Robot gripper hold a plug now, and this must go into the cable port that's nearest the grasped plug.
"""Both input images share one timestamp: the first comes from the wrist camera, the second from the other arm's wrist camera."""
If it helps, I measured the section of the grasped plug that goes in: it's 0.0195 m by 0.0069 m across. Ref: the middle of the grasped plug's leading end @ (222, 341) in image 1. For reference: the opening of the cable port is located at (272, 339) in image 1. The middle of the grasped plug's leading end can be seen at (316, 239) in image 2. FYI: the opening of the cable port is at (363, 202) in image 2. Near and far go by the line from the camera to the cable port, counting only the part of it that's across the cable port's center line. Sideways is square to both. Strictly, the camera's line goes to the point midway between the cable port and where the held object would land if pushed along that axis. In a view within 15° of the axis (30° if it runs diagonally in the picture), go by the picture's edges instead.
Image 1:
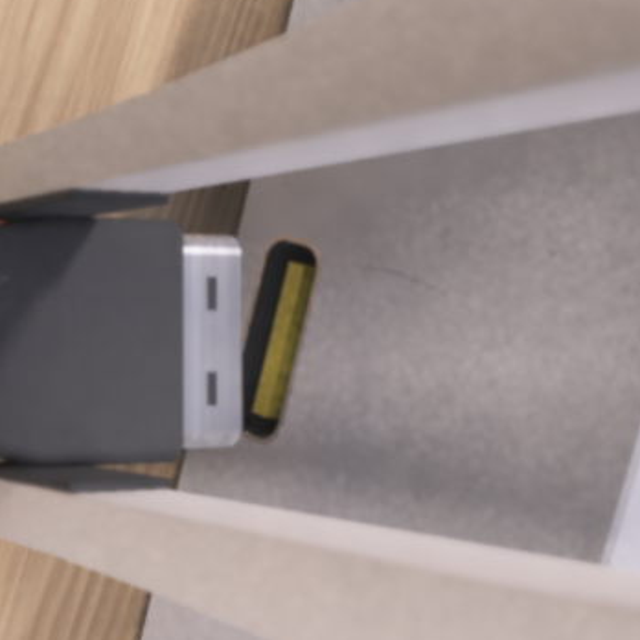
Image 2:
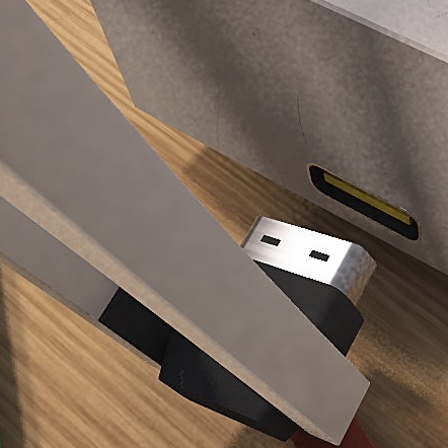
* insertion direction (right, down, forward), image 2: [0.53, -0.69, 0.48]
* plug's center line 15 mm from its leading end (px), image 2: (264, 333)
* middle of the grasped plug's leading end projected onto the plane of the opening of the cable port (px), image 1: (302, 349)
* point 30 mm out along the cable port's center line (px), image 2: (236, 359)
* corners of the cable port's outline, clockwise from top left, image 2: (307, 160), (417, 218), (419, 244), (313, 188)
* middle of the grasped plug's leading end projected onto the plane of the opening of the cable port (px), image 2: (360, 186)
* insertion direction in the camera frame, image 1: [0.83, 0.07, 0.56]

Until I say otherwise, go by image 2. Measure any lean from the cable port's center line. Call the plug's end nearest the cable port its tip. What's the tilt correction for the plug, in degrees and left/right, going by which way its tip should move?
10° right

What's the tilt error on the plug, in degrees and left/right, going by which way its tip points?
10° left
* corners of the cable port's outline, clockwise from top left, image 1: (271, 235), (322, 250), (273, 444), (225, 423)

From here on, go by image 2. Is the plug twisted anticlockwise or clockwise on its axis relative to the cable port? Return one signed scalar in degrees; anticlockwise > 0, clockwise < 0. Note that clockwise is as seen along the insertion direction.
14

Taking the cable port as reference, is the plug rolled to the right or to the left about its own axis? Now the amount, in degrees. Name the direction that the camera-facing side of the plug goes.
14° left

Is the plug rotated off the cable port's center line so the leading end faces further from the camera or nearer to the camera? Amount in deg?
5° nearer

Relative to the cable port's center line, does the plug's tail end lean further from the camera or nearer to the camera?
further

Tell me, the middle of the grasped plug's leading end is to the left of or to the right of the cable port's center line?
left

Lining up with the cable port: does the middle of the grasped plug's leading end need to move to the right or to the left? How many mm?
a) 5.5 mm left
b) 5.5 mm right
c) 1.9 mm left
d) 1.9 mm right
d

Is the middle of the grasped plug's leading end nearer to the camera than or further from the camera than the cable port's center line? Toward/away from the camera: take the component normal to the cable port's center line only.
nearer

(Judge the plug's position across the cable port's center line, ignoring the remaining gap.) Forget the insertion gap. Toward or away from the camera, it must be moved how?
Away from the camera
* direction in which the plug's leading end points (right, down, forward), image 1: [0.92, 0.00, 0.40]
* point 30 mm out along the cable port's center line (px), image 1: (33, 314)
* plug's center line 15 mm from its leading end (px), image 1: (80, 341)
